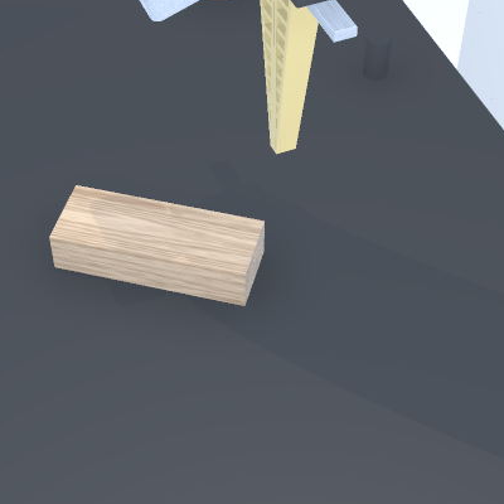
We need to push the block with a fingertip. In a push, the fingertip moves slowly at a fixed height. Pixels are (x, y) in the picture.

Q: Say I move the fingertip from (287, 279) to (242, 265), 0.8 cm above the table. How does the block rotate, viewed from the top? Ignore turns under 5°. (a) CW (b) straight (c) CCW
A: b
